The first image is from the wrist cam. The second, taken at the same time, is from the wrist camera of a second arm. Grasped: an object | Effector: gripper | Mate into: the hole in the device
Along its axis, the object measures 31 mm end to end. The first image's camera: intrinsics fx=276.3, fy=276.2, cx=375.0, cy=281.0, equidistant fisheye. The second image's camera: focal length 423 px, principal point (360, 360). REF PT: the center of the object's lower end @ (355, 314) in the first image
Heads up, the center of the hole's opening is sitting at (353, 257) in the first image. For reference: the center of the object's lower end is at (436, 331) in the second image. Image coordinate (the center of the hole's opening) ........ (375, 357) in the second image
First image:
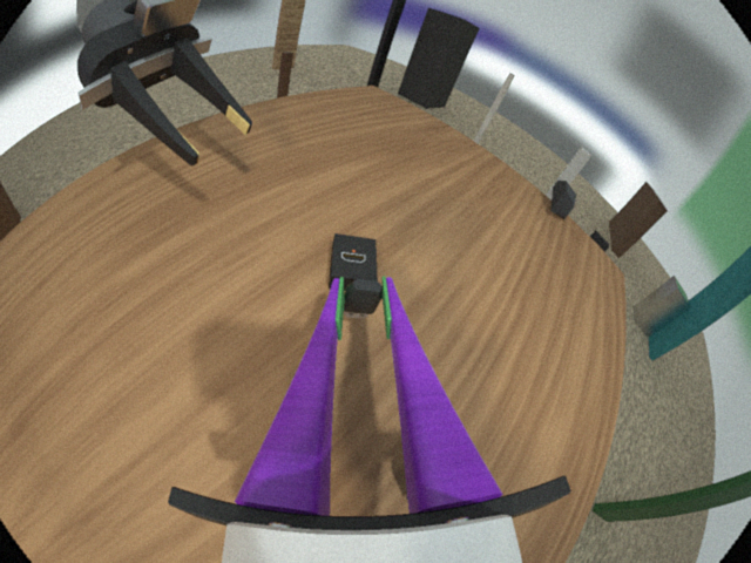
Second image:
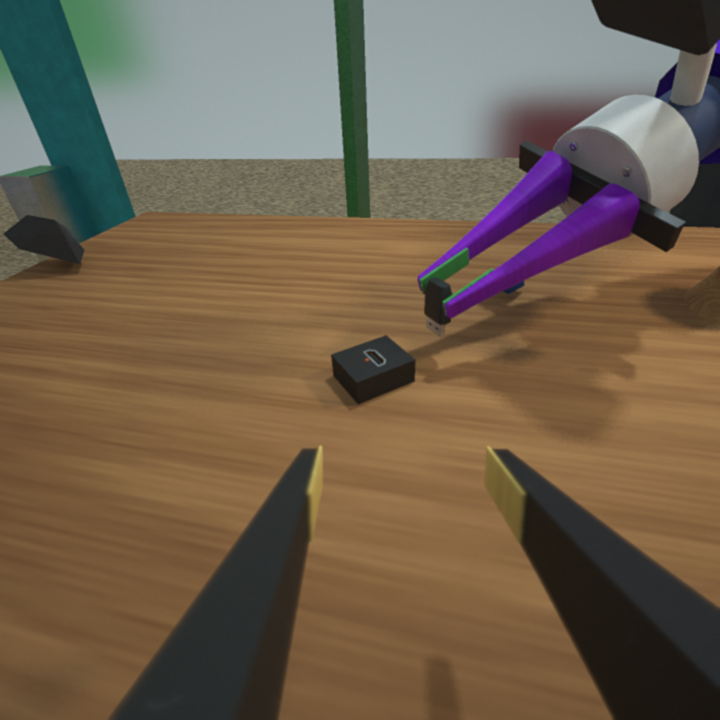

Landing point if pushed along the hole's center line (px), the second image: (436, 333)
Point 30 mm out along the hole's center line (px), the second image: (374, 308)
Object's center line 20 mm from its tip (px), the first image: (362, 297)
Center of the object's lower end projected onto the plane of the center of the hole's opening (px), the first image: (354, 315)
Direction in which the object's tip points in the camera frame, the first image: [-0.25, 0.54, 0.80]

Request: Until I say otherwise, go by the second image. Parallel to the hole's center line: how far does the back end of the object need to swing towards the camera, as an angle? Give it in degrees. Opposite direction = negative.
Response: 0

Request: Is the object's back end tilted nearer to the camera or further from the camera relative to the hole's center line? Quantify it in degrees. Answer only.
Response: 0 degrees

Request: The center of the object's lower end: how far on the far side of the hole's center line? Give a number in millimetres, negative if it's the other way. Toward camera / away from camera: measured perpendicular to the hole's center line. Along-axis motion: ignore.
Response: +25.4

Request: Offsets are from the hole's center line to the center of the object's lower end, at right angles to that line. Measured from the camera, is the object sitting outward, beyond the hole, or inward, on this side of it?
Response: Outward
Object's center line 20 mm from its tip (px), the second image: (438, 300)
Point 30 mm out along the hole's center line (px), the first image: (363, 225)

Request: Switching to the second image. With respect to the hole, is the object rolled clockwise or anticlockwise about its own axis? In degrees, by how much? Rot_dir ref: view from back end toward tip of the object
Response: 0 degrees

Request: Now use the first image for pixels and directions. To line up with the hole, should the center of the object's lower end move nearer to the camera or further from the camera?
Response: Further
